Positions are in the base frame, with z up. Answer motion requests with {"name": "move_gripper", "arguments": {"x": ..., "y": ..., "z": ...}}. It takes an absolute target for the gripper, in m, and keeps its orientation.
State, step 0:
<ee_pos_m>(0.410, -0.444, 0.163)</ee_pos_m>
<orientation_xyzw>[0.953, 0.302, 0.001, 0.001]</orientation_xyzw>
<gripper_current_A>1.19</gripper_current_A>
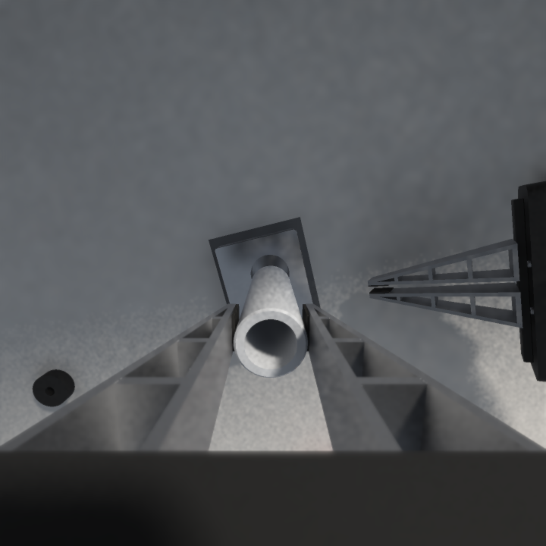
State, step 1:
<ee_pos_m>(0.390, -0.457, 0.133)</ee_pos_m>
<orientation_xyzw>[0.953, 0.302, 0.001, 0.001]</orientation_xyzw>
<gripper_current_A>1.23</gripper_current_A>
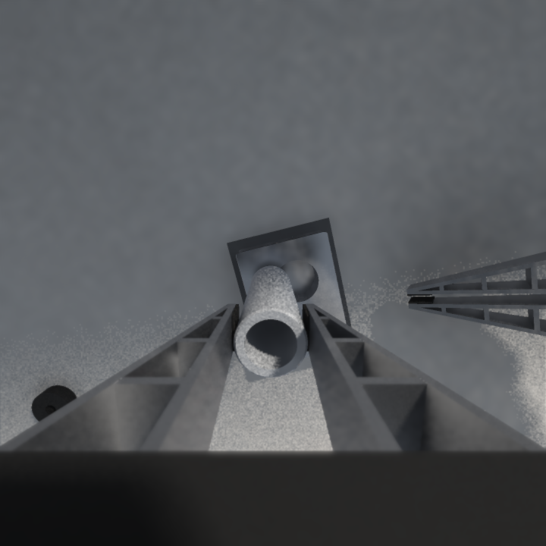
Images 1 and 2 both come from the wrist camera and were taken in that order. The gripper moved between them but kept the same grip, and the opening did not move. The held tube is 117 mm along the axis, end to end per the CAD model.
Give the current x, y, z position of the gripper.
(0.390, -0.457, 0.133)
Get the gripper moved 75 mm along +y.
{"name": "move_gripper", "arguments": {"x": 0.390, "y": -0.382, "z": 0.133}}
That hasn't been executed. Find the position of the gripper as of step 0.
(0.410, -0.444, 0.163)
